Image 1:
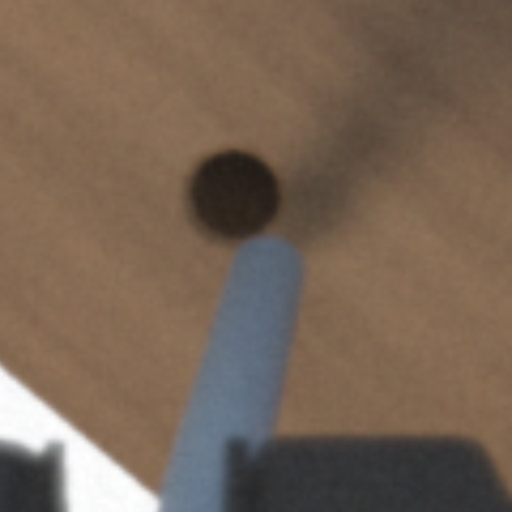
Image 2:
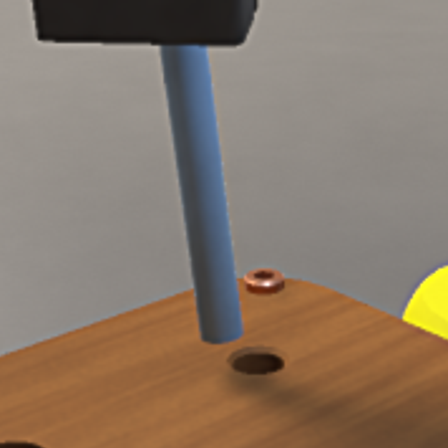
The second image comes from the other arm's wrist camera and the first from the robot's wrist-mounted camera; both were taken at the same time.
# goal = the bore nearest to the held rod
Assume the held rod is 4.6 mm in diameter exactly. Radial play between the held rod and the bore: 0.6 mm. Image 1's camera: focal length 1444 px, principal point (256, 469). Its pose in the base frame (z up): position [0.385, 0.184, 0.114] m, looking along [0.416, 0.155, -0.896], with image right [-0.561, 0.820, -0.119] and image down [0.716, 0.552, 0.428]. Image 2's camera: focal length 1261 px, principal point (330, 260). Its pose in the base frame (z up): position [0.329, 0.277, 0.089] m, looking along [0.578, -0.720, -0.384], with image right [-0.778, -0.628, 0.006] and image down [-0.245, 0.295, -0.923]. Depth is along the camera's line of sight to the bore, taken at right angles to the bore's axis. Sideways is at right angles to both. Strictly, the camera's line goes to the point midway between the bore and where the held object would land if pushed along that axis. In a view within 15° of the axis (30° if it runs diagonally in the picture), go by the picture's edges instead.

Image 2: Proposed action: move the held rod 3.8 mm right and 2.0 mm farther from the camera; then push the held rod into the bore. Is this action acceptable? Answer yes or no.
No. Tilt the held rod's rear end 5° right, pivoting on its tip. Then make that move, and push it straight in.
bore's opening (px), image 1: (234, 197)
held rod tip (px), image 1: (268, 272)
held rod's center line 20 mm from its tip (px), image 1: (226, 434)
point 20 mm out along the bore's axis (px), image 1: (181, 301)
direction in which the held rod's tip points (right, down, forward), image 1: [0.11, -0.51, 0.85]
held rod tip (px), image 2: (221, 334)
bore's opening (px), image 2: (258, 360)
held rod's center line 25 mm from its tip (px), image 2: (190, 103)
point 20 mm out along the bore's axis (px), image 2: (255, 183)
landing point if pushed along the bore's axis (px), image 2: (222, 369)
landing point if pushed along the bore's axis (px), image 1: (275, 252)
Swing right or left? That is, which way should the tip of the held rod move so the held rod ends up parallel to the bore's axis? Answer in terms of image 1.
right
